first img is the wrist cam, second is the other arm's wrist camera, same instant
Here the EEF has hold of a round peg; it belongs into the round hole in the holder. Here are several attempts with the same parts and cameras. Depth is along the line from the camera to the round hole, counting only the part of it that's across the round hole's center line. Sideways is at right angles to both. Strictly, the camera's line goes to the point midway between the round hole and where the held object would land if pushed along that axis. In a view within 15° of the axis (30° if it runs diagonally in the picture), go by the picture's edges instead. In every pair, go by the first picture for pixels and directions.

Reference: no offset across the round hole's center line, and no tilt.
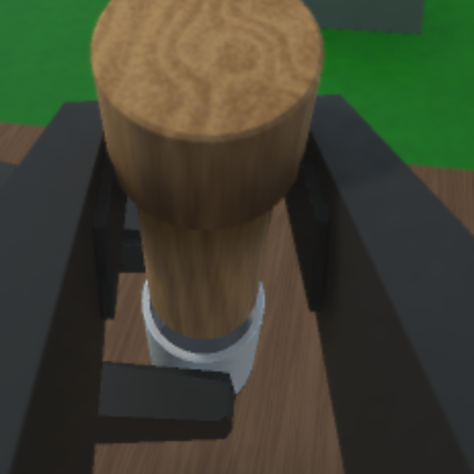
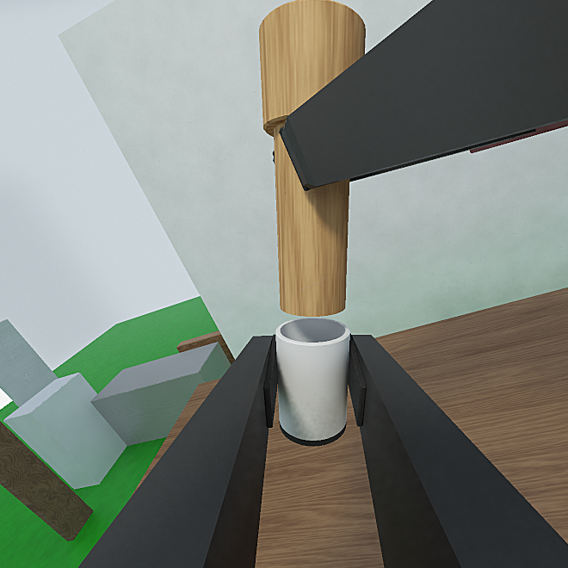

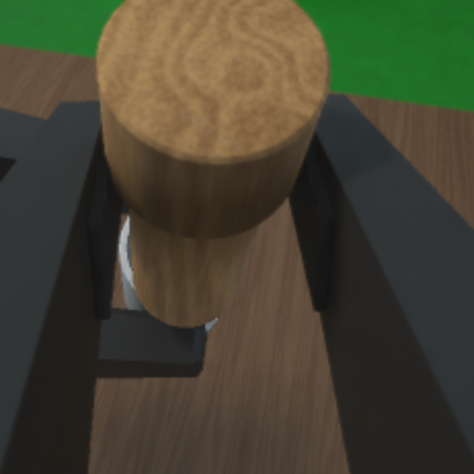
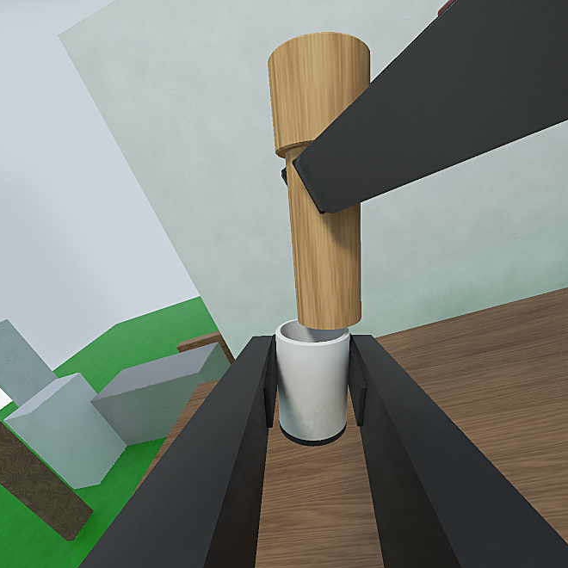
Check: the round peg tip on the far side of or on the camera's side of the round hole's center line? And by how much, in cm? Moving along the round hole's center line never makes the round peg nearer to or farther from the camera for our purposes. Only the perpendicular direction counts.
camera's side, 0.55 cm
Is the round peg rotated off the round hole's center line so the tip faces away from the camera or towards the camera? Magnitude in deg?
towards, 3 degrees
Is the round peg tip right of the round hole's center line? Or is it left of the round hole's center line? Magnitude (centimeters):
right, 0.19 cm
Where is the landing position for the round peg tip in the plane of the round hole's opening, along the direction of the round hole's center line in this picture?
(186, 275)

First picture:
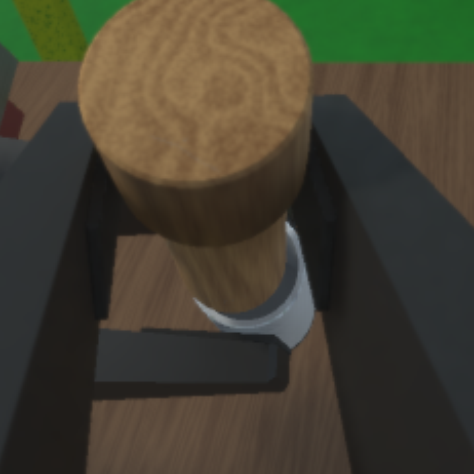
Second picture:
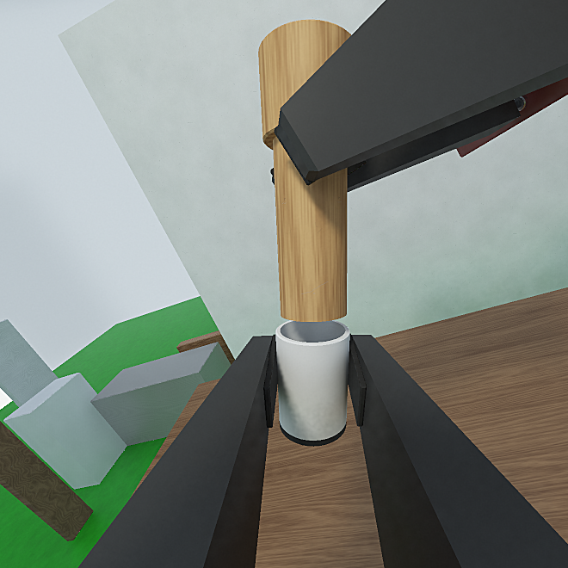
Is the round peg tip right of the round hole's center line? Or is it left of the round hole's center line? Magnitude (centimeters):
left, 0.16 cm
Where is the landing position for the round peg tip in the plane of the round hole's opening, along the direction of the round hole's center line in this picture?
(236, 265)

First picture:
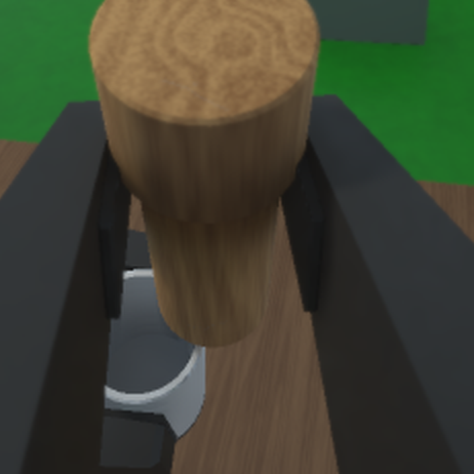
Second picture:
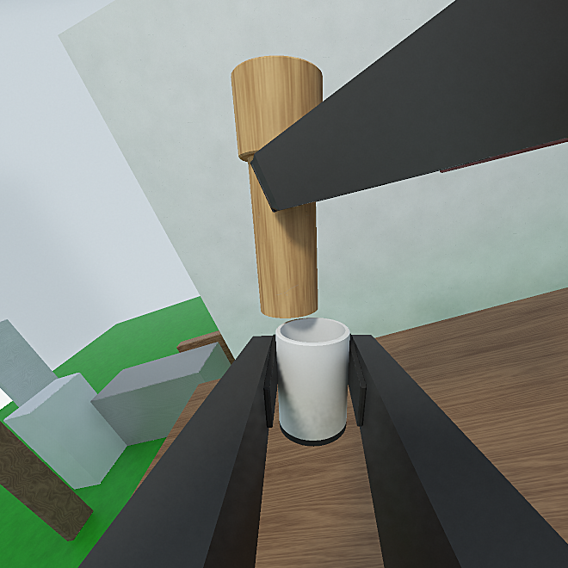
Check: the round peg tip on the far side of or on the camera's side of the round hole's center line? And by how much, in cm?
far side, 0.46 cm
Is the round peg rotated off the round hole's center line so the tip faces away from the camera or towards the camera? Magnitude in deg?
towards, 2 degrees
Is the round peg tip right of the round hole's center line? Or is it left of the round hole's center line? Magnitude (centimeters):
right, 1.40 cm
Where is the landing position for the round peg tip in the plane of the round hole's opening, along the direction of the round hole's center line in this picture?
(213, 296)
